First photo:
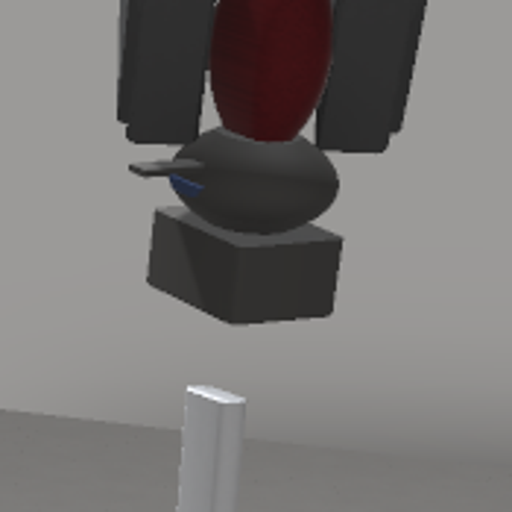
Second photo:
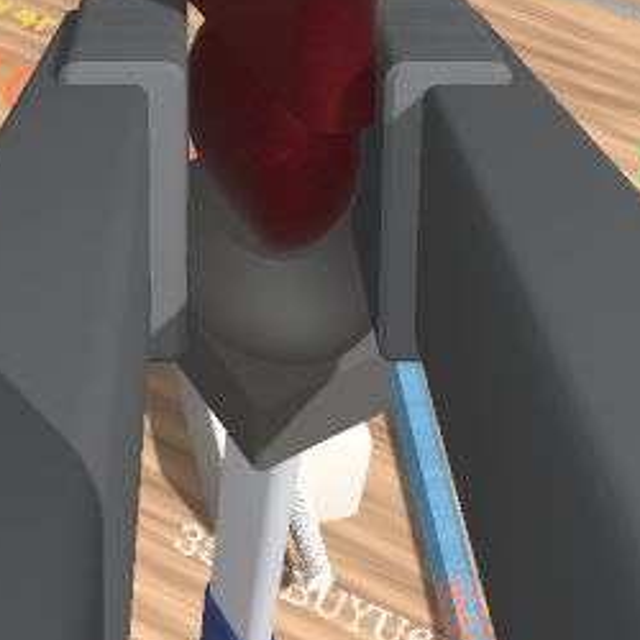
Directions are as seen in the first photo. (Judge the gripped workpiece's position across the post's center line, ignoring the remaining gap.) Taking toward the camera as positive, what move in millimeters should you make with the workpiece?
5 mm

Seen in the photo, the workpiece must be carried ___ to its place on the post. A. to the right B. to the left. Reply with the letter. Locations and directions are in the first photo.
B

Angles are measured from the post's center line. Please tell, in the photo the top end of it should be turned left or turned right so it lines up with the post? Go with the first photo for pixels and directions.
left

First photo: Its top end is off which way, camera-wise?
Toward the camera.

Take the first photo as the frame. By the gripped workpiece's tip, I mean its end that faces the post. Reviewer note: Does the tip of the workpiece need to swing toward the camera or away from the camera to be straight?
The tip needs to swing 4° toward the camera.
